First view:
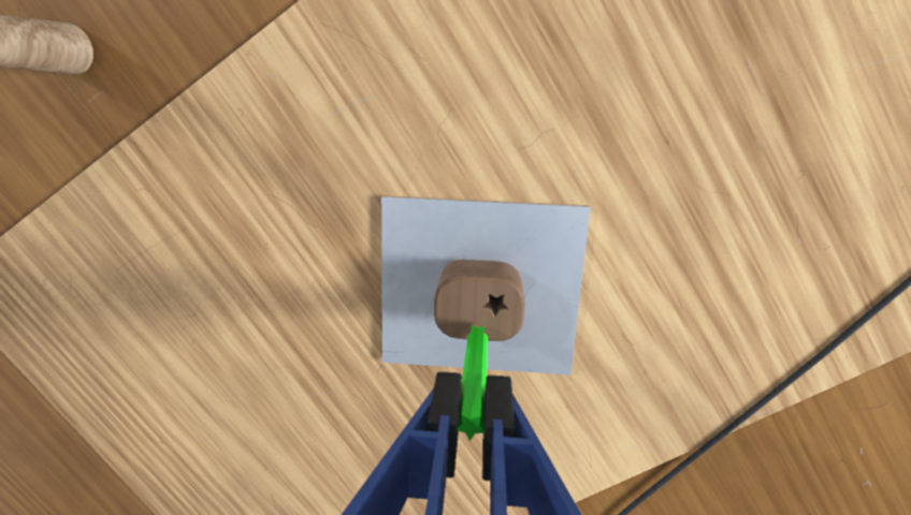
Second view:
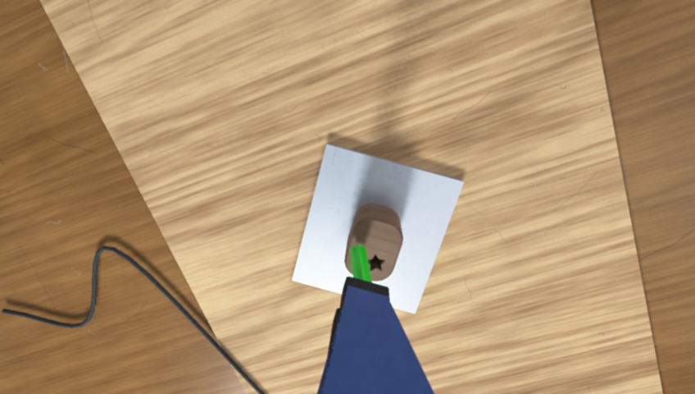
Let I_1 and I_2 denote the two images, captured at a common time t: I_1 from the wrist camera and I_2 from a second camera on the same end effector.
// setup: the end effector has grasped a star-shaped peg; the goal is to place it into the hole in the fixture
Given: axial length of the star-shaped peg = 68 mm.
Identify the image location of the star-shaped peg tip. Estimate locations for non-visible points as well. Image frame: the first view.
[477, 333]

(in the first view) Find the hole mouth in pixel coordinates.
[495, 304]

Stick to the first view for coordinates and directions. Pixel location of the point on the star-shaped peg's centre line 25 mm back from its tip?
[475, 359]

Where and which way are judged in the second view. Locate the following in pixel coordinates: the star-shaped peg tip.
[357, 249]

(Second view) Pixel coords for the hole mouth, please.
[375, 263]

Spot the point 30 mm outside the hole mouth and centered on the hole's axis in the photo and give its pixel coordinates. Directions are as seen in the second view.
[376, 295]

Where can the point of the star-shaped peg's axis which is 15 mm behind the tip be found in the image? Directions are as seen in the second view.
[360, 264]

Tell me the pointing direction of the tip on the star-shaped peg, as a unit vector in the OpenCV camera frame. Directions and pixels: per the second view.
[-0.03, -0.30, 0.95]

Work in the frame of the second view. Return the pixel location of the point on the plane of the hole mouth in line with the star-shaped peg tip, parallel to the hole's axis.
[358, 247]

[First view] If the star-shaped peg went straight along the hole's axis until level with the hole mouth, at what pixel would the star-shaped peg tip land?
[477, 329]

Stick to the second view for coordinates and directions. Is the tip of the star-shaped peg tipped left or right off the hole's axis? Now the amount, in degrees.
6 degrees left

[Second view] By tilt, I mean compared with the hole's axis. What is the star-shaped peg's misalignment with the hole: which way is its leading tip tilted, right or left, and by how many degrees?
Left, 6 degrees

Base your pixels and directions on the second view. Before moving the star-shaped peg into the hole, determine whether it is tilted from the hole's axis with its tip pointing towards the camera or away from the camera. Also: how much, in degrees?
1 degree towards

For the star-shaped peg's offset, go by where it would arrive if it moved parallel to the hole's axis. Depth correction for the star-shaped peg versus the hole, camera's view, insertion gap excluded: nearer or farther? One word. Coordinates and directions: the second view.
farther

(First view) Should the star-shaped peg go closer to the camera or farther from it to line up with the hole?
Closer
